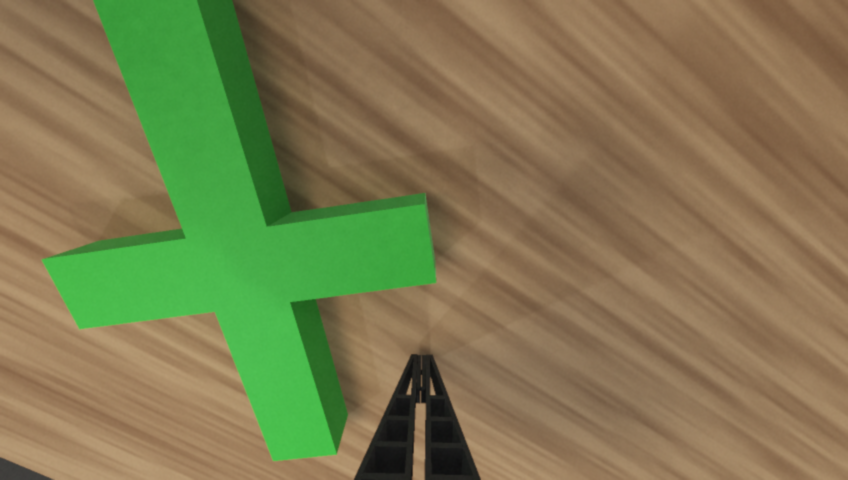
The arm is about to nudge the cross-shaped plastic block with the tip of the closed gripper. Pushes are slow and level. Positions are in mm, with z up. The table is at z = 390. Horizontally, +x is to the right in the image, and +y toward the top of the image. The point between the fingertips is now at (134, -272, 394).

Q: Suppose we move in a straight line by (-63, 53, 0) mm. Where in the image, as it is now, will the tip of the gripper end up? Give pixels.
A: (247, 238)

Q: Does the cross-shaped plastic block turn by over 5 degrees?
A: No

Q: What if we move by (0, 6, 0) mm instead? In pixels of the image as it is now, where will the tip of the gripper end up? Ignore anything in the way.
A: (421, 349)

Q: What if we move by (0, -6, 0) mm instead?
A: (421, 373)

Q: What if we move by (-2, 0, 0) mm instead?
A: (416, 361)
